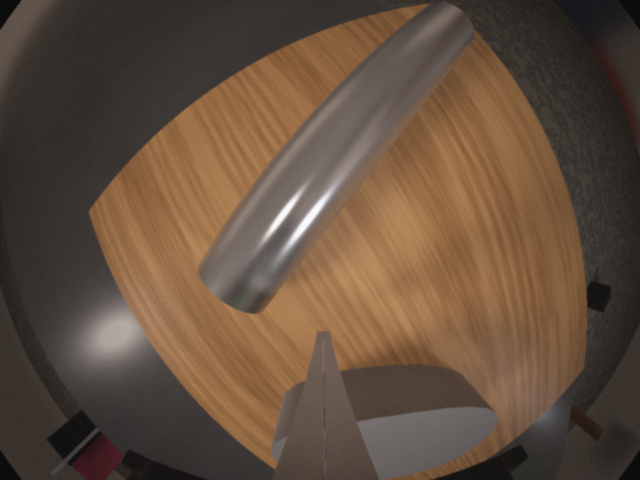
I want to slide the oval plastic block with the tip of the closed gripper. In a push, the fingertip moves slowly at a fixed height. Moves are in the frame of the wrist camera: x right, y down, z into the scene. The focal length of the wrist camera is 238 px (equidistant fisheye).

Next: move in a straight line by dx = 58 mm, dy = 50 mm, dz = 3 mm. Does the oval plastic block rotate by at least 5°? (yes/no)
yes

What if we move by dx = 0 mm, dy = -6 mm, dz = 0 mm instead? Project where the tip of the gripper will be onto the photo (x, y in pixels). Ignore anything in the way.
[323, 324]

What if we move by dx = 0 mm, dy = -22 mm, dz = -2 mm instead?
[323, 290]

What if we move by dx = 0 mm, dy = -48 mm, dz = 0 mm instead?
[323, 232]

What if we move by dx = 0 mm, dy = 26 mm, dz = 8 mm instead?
[323, 371]
